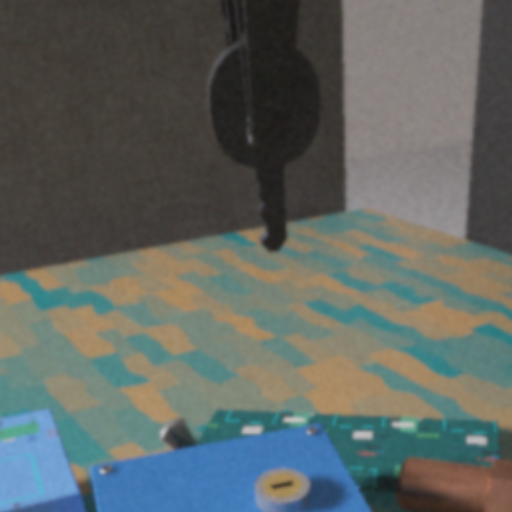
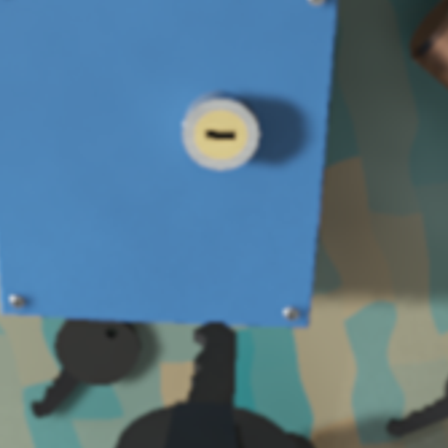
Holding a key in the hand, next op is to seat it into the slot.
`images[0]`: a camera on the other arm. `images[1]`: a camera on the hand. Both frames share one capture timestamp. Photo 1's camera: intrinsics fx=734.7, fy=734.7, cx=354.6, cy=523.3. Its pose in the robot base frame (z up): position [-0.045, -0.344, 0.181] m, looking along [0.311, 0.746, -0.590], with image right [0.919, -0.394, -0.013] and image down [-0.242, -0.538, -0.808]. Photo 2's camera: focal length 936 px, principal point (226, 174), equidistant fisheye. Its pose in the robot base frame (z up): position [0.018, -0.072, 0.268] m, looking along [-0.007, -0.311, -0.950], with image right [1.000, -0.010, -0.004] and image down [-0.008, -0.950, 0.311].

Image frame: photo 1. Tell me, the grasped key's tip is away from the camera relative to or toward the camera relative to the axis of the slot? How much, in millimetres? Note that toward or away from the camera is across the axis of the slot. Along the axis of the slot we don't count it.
toward, 0.3 mm
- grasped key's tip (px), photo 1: (273, 250)
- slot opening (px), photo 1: (282, 485)
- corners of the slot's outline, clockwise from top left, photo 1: (270, 485), (292, 480), (294, 485), (272, 489)
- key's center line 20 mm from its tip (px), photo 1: (268, 173)
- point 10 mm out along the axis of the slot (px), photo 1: (281, 462)
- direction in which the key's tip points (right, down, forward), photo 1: [-0.02, 0.70, 0.71]
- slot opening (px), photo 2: (220, 135)
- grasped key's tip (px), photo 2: (216, 326)
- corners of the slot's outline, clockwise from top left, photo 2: (205, 129), (236, 130), (235, 140), (205, 139)
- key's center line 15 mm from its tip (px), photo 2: (212, 382)
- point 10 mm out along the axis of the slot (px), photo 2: (220, 151)
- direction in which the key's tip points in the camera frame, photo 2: [0.03, -0.46, 0.89]
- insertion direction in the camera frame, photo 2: [0.01, -0.43, 0.90]
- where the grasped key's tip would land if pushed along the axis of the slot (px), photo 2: (222, 136)
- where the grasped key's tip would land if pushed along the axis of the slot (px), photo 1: (284, 485)

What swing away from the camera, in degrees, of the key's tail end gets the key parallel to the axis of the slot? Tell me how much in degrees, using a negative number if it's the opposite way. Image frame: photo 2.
-2
